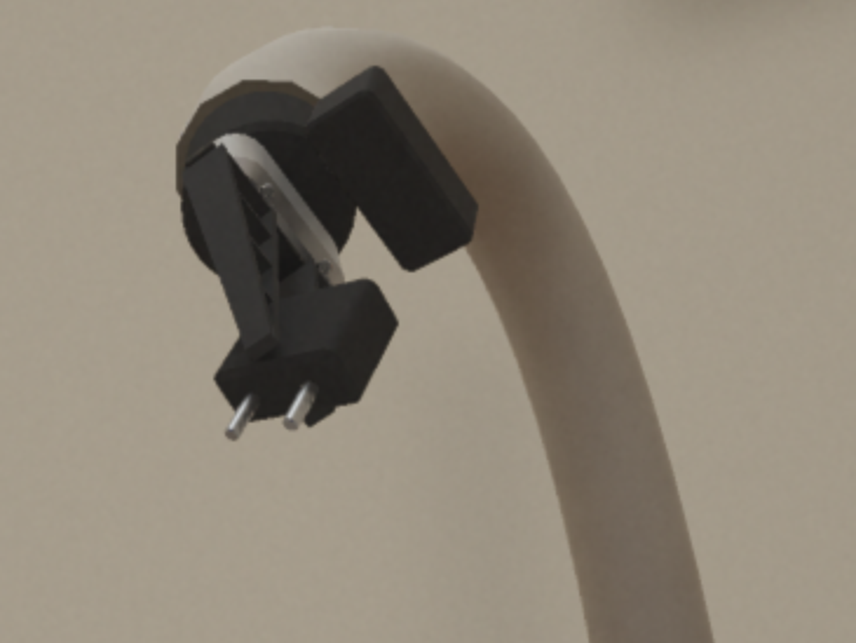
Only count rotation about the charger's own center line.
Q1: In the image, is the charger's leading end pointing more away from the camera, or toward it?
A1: toward

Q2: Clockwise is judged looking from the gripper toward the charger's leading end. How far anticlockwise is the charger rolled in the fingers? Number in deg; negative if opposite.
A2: 8

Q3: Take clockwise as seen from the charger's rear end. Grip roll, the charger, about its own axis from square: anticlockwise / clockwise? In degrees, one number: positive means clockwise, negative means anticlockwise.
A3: -8
